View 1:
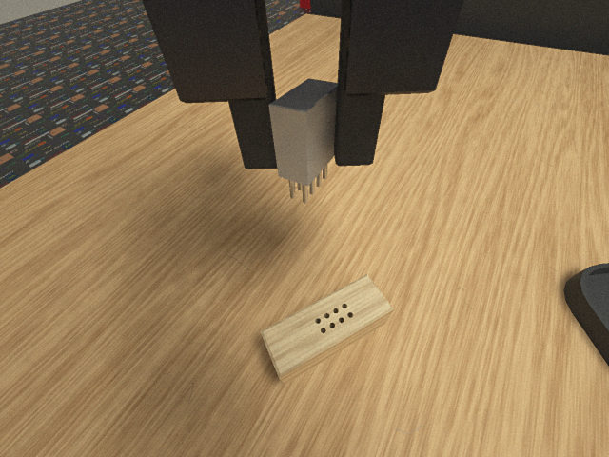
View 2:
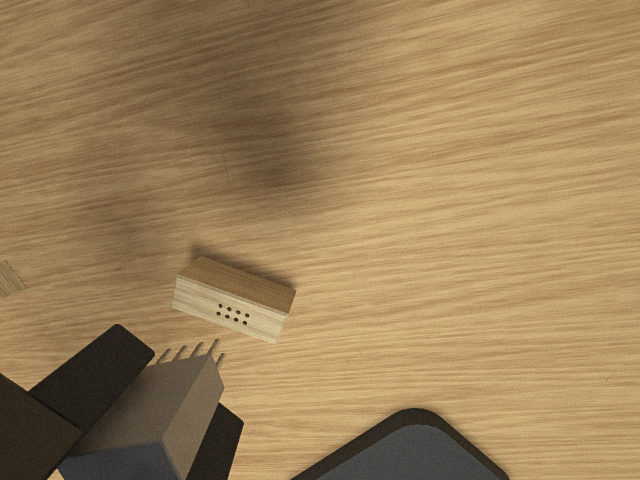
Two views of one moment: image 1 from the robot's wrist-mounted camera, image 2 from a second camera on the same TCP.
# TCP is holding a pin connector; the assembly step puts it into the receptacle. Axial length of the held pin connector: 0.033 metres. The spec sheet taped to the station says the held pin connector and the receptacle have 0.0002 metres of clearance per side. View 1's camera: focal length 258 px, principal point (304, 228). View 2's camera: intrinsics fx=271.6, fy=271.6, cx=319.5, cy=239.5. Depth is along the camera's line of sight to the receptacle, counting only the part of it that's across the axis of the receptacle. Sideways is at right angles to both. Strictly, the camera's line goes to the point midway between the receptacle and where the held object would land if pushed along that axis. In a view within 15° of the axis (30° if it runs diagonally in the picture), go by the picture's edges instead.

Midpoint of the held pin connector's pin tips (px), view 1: (309, 187)
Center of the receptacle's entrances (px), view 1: (334, 317)
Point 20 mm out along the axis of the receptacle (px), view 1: (336, 303)
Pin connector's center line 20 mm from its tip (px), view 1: (308, 136)
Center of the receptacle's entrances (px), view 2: (232, 314)
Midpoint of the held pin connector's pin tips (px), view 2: (196, 353)
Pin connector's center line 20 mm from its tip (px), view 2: (158, 411)
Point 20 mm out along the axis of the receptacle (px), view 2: (215, 339)
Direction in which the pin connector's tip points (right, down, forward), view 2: [0.00, -0.26, 0.97]
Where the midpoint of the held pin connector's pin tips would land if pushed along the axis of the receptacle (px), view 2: (257, 269)
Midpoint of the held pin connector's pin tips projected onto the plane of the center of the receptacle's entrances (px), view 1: (313, 263)
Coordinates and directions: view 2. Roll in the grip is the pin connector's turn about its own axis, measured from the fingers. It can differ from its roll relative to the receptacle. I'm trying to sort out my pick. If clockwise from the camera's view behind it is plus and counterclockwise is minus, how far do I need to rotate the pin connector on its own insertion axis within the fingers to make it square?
-30.1°
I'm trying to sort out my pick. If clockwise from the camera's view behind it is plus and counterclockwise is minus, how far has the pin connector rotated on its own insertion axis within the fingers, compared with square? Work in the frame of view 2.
30.1°
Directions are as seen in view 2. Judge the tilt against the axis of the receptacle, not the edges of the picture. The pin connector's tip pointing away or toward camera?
away
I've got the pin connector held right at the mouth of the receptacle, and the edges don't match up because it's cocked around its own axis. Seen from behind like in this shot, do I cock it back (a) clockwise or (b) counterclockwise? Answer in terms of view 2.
a
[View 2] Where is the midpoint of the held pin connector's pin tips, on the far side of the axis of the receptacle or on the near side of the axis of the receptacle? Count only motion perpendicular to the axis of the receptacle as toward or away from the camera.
Near side
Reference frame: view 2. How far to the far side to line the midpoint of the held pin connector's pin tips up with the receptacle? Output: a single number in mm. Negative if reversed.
+31.4
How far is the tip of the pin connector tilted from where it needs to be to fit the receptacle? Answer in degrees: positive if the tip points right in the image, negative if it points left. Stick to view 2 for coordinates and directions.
-2.1°
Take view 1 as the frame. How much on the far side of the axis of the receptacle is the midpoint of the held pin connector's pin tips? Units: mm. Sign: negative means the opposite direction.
+29.5
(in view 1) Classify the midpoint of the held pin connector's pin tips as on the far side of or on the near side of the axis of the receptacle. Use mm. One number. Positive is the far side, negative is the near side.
+29.5
